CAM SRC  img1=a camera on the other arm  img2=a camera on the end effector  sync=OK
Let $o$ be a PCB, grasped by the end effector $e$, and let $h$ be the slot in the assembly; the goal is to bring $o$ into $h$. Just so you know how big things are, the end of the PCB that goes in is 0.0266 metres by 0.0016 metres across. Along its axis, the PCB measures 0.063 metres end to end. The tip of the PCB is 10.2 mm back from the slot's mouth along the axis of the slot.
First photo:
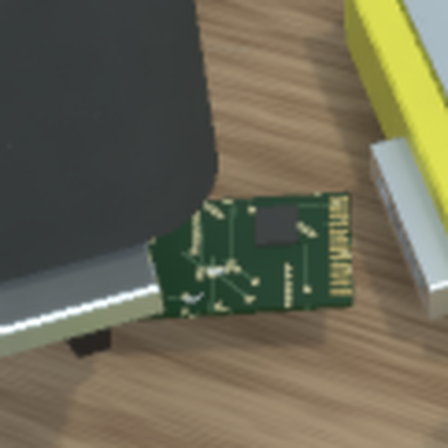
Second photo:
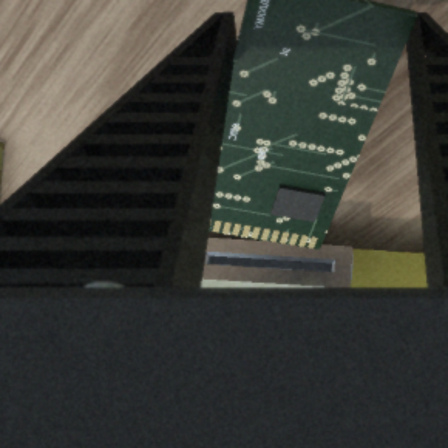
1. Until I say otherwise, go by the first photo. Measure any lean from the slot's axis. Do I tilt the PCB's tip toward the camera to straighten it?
No.

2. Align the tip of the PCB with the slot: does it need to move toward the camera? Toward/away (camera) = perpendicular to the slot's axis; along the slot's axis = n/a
No

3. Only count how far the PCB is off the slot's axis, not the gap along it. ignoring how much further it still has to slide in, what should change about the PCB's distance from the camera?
make it farther

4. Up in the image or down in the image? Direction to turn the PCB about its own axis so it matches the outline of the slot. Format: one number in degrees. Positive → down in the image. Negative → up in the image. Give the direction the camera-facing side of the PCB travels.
4

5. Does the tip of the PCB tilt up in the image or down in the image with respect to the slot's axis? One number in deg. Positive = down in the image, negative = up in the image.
12

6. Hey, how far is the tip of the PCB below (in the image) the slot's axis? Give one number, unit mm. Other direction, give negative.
0.8
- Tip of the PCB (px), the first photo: [351, 247]
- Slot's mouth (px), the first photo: [399, 230]
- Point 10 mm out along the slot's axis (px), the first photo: [349, 243]
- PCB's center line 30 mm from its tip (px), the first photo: [193, 257]
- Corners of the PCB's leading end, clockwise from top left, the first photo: [349, 191], [349, 196], [353, 307], [353, 302]
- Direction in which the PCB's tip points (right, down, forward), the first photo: [1.00, -0.06, 0.01]
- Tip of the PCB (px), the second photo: [257, 236]
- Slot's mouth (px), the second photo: [269, 261]
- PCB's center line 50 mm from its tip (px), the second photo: [316, 57]
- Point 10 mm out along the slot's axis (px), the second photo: [266, 233]
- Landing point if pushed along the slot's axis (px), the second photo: [260, 265]
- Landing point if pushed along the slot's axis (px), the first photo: [401, 233]
